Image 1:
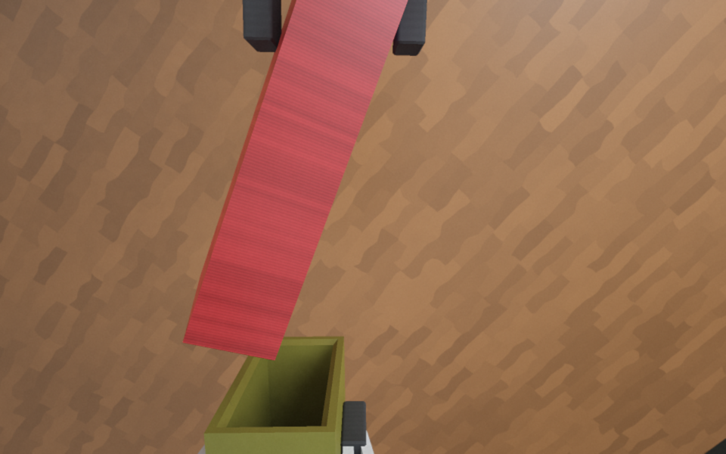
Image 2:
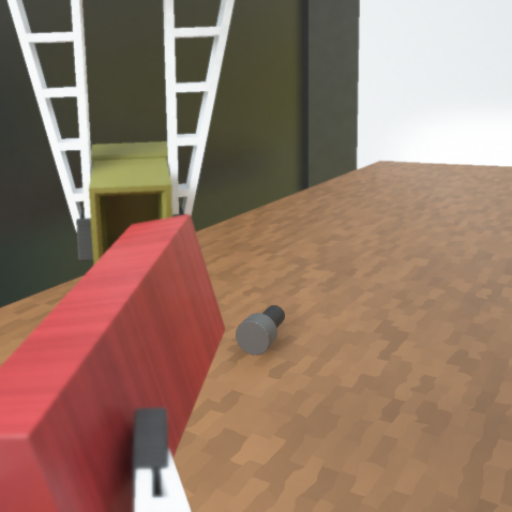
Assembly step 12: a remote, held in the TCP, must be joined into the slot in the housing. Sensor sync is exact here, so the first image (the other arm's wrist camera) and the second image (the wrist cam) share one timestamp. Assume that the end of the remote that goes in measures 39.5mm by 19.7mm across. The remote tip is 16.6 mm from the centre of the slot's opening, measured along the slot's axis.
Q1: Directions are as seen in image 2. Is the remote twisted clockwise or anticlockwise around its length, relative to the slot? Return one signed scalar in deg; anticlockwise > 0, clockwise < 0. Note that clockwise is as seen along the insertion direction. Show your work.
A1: Across its leading end, its midline runs from (150, 280) to (208, 272)
Matched to the slot, that would run from (149, 272) to (209, 280)
So it's rolled about 16° anticlockwise
Final answer: 16
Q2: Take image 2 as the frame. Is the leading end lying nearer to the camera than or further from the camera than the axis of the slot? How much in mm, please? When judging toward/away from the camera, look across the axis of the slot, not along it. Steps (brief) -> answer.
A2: Image 2: leading end at (178, 276), slot at (133, 252)
Image 1: leading end at (232, 312), slot at (288, 374)
Let g be the gap along the axis, d the offset away from image 2's camera, and s the offset to the right in image 2
s ≈ 14.1 mm
In image 2 it looks 7.9 mm out along the axis: 0.43 g + 0.9 d - 0.07 s = 7.9
In image 1 it looks 16.5 mm out along the axis: 0.88 g + 0.47 d + 0.06 s = 16.5
Solving: g = 16.8 mm, d = 1.8 mm
Final answer: Further, 1.8 mm
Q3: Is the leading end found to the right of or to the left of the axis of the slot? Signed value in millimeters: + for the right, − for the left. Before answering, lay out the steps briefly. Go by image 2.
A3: Leading end at (178, 276), slot at (133, 252)
Gap along the axis ≈ 16.6 mm
Pushed straight in, it lands at (175, 253)
Its miss has a component of 41.6 px to the right
Scale that way ≈ 2.96 px/mm
Offset = 41.6 / 2.96 = 14.1 mm
Final answer: 14.1
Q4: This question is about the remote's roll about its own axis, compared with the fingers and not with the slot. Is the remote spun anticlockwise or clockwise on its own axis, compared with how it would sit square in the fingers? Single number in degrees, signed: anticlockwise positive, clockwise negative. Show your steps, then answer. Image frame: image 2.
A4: Across its leading end, its midline runs from (150, 280) to (208, 272)
Square in the fingers, that would run from (149, 272) to (209, 281)
So it's rolled about 16° anticlockwise
Final answer: 16
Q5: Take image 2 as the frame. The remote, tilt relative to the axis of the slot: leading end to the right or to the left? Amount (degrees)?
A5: Right, 21°
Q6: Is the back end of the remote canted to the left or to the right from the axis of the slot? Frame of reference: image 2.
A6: Left
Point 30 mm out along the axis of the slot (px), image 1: (284, 262)
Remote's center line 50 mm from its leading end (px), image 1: (296, 126)
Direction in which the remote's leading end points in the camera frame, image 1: [-0.35, 0.92, 0.14]
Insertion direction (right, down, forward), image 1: [0.01, 0.99, 0.17]
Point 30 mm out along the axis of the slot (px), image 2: (133, 296)
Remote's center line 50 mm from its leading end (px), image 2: (118, 374)
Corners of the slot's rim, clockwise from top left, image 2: (99, 197), (161, 194), (164, 303), (106, 305)
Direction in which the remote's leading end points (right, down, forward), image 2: [0.33, -0.34, 0.88]
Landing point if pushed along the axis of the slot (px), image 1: (236, 372)
